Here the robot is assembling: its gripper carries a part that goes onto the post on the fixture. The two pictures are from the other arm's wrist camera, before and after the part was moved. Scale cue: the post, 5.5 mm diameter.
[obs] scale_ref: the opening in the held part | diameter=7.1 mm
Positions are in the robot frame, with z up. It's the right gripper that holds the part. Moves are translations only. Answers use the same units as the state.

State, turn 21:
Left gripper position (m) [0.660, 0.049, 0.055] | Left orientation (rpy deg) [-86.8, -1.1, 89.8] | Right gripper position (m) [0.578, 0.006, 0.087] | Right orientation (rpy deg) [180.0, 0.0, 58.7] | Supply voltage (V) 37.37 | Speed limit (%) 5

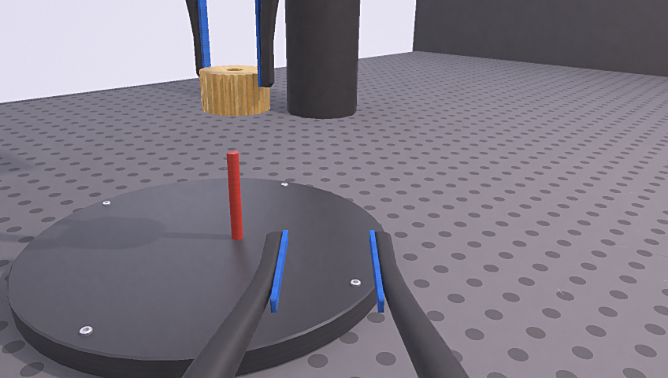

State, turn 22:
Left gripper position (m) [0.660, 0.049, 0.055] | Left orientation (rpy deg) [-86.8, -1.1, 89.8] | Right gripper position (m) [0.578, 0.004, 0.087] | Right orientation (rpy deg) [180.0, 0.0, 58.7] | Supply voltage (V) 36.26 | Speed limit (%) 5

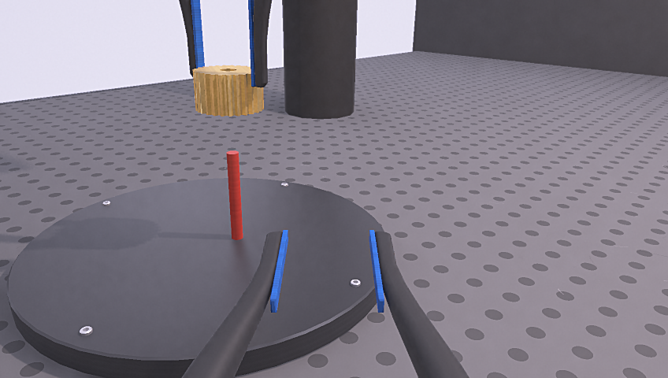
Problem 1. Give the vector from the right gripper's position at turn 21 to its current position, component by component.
[0.000, -0.002, 0.000]
